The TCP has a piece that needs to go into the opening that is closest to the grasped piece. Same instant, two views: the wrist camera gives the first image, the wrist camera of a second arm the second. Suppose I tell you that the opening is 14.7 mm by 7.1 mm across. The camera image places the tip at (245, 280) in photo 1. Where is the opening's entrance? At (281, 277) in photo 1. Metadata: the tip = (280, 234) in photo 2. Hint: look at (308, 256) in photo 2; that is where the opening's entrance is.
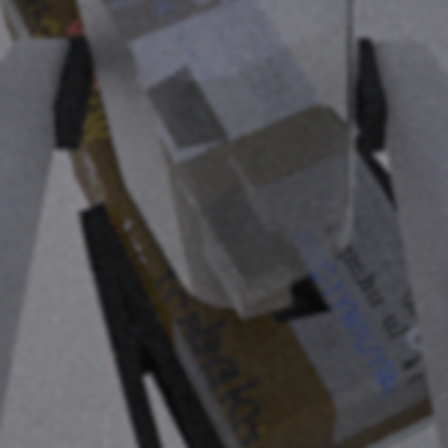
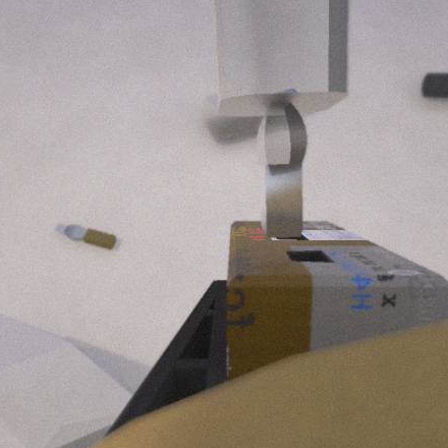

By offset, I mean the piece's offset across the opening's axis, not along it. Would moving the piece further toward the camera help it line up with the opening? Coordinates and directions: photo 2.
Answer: No
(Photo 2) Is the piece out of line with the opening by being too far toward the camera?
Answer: Yes
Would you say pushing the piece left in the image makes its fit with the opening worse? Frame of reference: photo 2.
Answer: Yes
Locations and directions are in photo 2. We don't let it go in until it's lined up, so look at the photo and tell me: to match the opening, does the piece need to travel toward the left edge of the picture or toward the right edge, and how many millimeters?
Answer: Toward the right edge, 6 mm
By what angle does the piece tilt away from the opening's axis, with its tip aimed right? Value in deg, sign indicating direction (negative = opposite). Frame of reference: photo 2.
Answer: +2.5
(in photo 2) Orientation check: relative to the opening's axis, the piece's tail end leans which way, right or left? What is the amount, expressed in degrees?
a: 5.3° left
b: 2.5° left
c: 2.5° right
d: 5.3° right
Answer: b
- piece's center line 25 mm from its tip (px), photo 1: (233, 184)
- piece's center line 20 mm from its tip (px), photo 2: (278, 123)
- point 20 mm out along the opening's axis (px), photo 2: (312, 147)
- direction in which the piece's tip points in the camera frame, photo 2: [0.04, 0.96, 0.28]
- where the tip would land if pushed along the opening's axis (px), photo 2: (279, 256)
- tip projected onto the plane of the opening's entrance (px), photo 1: (245, 294)
